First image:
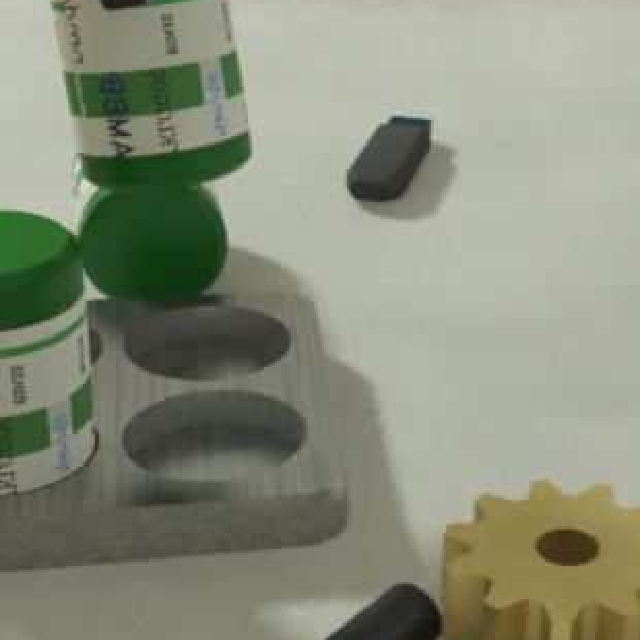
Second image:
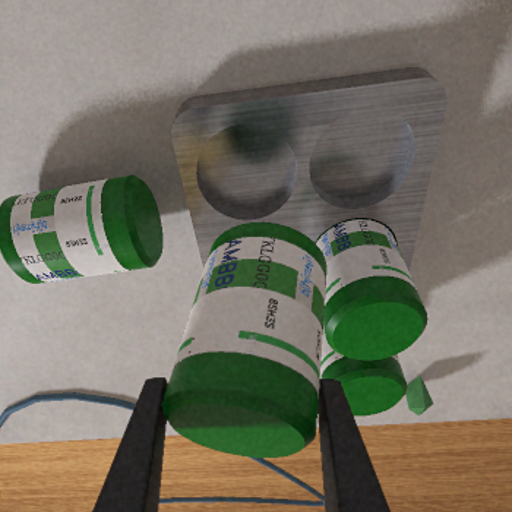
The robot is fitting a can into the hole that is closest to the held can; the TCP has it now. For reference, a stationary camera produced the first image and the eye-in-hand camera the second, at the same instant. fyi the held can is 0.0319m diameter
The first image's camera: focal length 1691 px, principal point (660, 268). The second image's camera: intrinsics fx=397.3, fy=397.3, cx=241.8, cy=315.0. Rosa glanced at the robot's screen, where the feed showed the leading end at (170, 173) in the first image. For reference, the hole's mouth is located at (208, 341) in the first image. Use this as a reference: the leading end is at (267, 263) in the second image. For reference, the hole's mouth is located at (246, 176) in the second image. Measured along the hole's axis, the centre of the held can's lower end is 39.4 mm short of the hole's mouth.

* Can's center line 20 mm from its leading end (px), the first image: (152, 71)
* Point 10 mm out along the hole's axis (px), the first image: (206, 297)
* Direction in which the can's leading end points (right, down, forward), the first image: [0.08, 0.96, 0.28]
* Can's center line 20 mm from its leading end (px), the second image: (256, 321)
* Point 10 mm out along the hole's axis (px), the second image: (246, 191)
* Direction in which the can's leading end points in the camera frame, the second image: [0.17, -0.80, 0.58]
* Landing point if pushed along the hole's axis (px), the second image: (263, 191)
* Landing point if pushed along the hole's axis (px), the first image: (178, 354)

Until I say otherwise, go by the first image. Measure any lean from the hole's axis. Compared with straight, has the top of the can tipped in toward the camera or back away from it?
It has tipped 10 degrees back away from the camera.

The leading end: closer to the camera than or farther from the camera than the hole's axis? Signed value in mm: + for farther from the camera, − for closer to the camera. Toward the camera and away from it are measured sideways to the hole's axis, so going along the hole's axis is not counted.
-5.0

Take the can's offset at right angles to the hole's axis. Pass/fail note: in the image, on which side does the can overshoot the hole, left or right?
Left

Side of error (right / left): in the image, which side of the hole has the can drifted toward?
Left

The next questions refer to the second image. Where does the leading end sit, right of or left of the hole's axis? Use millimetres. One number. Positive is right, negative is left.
+5.4

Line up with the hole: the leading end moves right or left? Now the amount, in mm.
5.4 mm left
